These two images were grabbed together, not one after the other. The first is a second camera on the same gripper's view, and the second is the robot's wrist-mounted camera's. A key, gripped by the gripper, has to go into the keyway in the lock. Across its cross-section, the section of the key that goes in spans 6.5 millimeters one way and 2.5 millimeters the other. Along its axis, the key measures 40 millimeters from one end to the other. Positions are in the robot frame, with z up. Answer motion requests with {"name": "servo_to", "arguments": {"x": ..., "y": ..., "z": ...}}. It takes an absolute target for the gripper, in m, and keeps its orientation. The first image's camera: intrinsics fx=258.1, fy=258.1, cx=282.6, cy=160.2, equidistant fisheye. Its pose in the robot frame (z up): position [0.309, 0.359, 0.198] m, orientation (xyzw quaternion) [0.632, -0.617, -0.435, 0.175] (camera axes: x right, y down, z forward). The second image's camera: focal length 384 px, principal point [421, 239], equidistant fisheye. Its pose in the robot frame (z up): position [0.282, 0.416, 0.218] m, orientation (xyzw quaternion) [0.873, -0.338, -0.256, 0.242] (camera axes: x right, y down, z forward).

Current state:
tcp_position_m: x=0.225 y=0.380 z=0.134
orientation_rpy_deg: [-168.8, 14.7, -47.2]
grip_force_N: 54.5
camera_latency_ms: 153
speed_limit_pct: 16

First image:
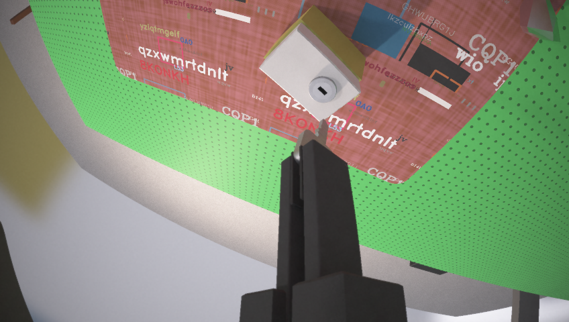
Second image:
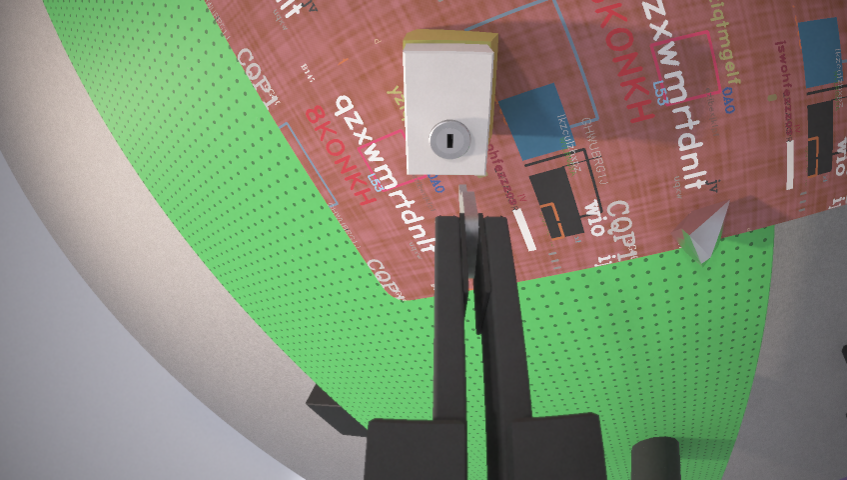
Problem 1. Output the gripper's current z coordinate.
0.134
